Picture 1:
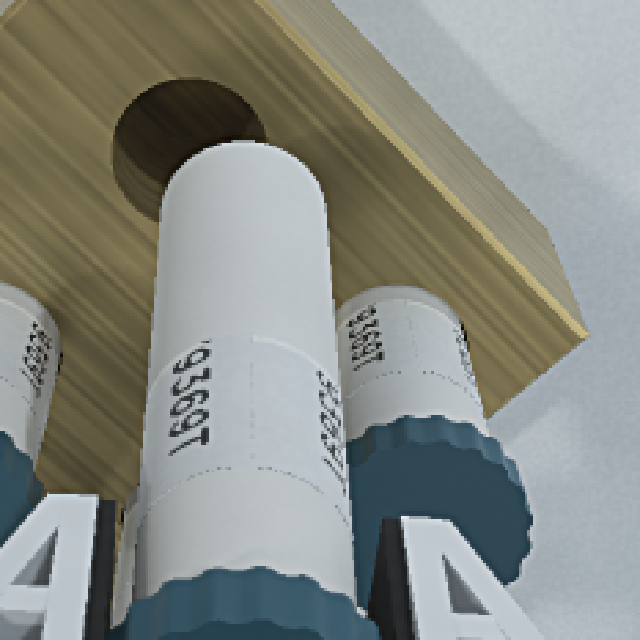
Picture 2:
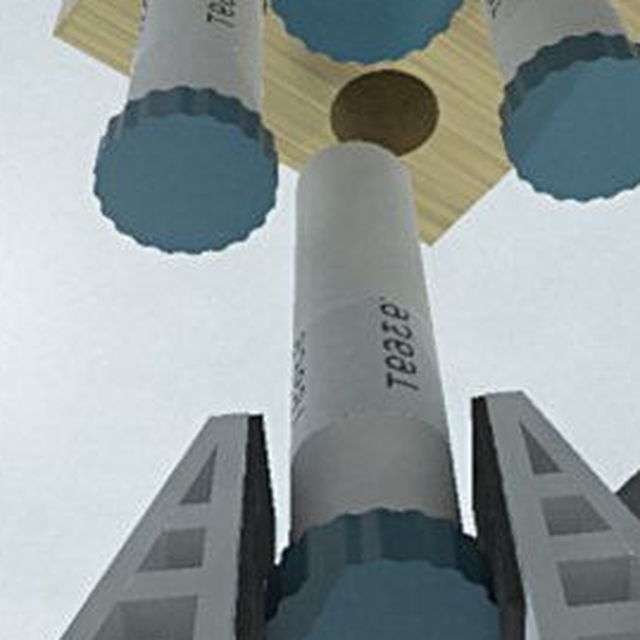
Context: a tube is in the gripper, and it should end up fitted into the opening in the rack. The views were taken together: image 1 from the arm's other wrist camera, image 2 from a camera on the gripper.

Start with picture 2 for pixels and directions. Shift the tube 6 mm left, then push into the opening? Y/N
No. That move goes the wrong way. Swing the tube's tail end 8° away from the camera, pivoting on its tip. Move the tube 6 mm right. Then push it straight in.
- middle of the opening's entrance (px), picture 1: (190, 155)
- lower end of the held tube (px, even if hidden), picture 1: (243, 211)
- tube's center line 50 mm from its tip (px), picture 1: (243, 532)
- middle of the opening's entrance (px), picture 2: (384, 115)
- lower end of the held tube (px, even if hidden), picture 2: (353, 188)
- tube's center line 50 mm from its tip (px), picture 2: (371, 453)
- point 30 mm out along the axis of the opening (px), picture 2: (403, 251)
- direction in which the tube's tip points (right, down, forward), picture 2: [-0.09, -0.48, 0.87]
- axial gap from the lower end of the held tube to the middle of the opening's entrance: 16 mm
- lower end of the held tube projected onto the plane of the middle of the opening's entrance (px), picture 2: (347, 120)
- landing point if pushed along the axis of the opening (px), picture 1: (243, 157)
